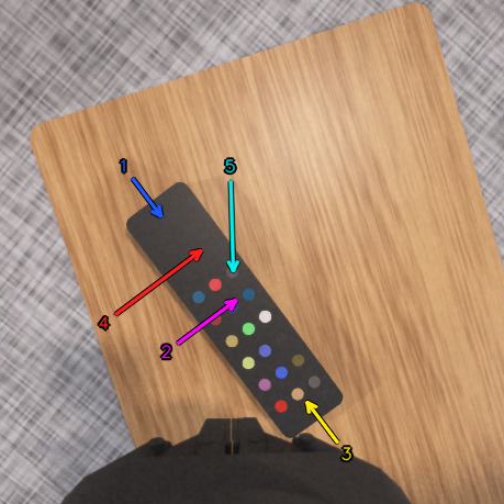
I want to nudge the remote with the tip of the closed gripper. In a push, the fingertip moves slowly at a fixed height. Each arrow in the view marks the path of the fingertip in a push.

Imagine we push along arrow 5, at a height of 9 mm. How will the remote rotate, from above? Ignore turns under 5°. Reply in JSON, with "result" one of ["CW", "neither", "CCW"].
{"result": "CCW"}
